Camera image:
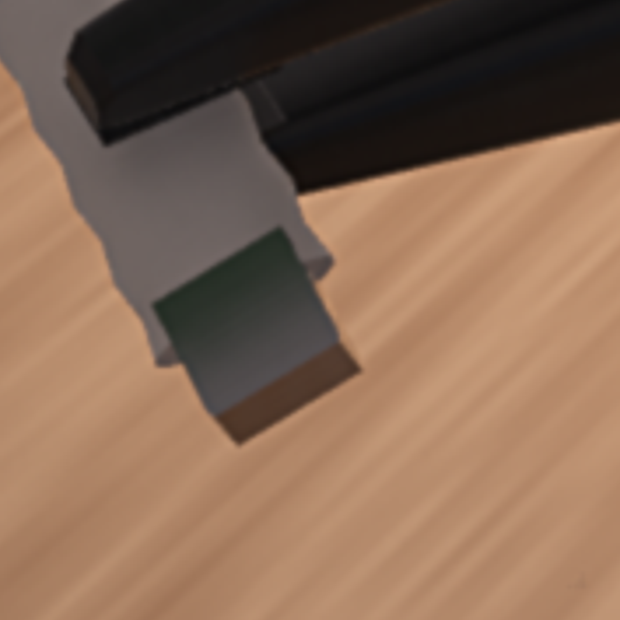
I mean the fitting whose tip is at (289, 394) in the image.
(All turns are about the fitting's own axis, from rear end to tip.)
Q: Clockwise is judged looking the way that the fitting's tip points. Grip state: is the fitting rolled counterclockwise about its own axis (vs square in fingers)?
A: no
